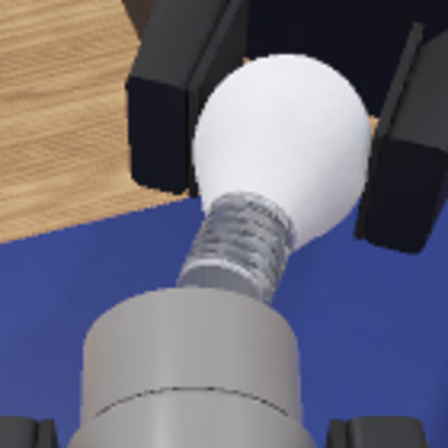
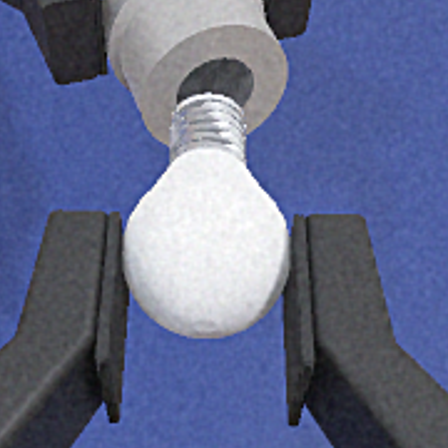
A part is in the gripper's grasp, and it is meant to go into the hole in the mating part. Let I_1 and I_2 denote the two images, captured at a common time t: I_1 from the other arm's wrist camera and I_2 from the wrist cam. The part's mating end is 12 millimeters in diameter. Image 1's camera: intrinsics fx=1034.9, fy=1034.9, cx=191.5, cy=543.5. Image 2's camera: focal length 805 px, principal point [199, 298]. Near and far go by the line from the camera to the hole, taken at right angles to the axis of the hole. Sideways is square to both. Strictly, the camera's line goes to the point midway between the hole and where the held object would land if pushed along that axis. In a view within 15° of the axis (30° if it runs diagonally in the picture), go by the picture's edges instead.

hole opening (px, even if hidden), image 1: [190, 356]
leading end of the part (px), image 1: [221, 298]
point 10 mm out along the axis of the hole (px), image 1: [190, 290]
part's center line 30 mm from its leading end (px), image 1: [290, 134]
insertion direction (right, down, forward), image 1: [0.01, 0.90, -0.43]
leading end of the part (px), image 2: [208, 119]
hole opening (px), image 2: [215, 92]
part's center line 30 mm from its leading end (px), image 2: [206, 276]
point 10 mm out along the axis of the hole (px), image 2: [235, 132]
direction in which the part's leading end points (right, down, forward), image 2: [0.02, -0.84, 0.54]
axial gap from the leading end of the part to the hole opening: 7.5 mm
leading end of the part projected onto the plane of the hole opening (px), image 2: [193, 89]
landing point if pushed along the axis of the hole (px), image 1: [222, 348]

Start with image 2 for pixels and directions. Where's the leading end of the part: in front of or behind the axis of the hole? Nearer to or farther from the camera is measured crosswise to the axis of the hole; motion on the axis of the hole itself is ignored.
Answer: in front

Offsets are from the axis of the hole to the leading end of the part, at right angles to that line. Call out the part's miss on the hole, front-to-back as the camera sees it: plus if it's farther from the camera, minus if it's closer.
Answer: -2.8 mm

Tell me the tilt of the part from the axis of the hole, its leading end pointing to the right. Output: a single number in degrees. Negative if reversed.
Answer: 18.7

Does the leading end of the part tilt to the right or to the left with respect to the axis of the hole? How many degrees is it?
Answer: right, 18.7 degrees

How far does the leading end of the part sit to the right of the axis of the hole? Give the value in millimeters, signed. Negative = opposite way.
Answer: -3.0

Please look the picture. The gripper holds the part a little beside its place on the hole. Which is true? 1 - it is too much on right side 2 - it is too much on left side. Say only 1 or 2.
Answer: 2

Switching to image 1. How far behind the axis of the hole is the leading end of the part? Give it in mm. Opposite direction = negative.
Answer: -1.5

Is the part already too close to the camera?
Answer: Yes
